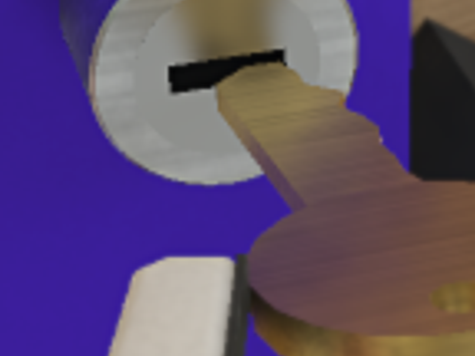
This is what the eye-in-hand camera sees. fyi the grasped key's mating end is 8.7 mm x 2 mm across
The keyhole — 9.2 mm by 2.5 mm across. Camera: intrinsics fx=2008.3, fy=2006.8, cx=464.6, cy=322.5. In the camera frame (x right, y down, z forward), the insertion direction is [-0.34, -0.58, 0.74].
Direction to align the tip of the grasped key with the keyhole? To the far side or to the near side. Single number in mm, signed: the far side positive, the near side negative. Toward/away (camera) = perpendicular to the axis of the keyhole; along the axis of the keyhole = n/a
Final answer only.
-1
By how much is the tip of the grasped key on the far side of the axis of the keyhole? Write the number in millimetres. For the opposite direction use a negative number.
1
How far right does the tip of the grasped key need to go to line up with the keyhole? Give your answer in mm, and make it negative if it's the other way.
-2
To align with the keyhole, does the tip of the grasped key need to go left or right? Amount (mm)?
2 mm left
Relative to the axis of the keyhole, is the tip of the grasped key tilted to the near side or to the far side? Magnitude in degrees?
10° to the far side
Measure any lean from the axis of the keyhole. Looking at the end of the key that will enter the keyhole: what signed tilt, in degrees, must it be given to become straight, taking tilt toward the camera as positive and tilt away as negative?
10°
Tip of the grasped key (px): (262, 76)
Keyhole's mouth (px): (227, 71)
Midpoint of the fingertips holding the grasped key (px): (428, 280)
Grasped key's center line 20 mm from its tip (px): (338, 167)
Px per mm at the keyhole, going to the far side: 11.1
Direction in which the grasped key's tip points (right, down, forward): [-0.34, -0.41, 0.84]
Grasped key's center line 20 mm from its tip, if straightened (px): (338, 218)
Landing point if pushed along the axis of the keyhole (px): (259, 71)
